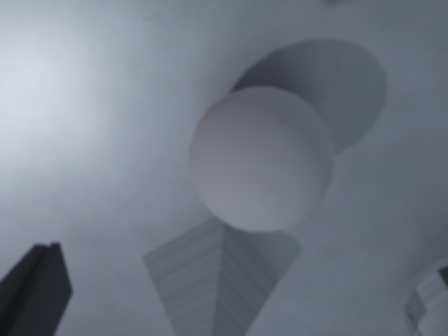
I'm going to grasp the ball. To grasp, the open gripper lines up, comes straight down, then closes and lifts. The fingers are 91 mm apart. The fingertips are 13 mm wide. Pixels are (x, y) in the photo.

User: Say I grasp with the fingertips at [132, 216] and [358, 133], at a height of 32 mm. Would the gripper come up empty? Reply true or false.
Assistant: false
